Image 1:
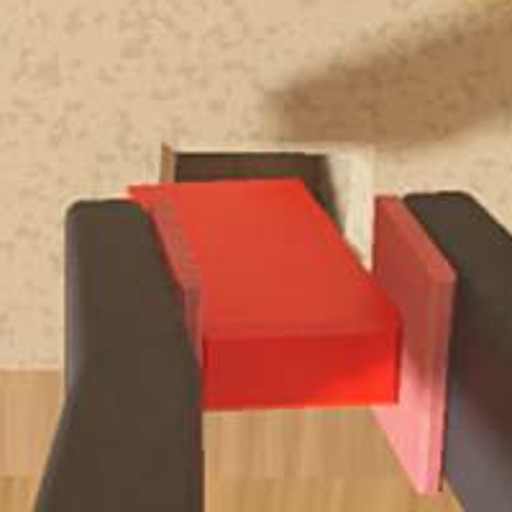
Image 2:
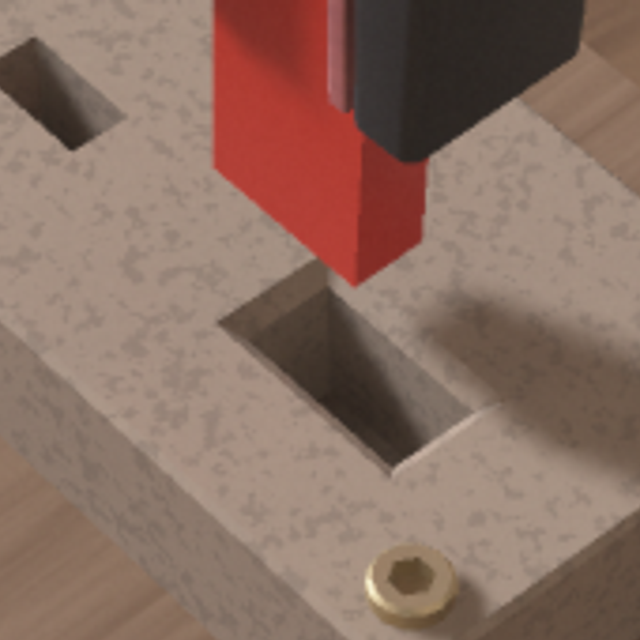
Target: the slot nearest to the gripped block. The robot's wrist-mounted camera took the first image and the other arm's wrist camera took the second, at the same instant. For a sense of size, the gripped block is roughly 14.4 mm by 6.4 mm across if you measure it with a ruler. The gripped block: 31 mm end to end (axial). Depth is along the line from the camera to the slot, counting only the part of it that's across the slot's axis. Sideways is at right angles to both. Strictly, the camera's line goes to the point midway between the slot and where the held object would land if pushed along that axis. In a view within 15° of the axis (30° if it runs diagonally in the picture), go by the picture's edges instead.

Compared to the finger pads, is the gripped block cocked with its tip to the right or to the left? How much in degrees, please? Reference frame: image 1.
left, 2°
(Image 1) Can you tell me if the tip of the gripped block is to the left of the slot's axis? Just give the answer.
yes
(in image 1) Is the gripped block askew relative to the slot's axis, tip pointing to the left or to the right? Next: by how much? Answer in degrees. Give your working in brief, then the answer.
Tip at (209, 215)
30 mm back along its center line: (295, 361)
If it were straight, that would be at (280, 369)
The difference has a component of 17.7 px to the right
At about 14.65 px/mm, that's 17.7 / 14.65 = 1.2 mm
Its back end leans asin(1.2 / 30) = 2° that way, so its tip points to the left
So: left, 2°
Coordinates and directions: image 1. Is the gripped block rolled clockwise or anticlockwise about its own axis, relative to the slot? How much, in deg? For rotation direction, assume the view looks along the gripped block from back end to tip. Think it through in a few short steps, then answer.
Across its tip, its midline runs from (133, 218) to (286, 213)
Matched to the slot, that would run from (133, 216) to (286, 215)
So it's rolled about 2° anticlockwise
So: anticlockwise, 2°
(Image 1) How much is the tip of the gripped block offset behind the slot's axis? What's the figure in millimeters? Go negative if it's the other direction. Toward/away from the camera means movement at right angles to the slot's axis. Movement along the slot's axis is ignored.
-4.5
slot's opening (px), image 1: (264, 199)
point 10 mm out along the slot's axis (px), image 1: (287, 241)
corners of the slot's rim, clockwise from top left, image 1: (178, 157), (356, 158), (350, 241), (173, 240)
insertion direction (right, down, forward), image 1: [-0.01, -0.29, 0.96]
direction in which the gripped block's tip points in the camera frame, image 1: [-0.05, -0.28, 0.96]
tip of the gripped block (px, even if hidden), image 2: (317, 212)
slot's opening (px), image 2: (359, 361)
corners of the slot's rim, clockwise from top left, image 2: (245, 324), (327, 271), (474, 398), (392, 454)
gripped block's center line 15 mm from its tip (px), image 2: (323, 52)
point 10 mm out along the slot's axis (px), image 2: (359, 262)
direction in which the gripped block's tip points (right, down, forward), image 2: [-0.08, 0.47, 0.88]
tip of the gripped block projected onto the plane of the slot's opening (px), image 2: (318, 298)
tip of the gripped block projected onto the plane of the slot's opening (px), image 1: (194, 181)
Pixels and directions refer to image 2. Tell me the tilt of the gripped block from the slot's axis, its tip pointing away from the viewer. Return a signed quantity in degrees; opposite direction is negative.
1
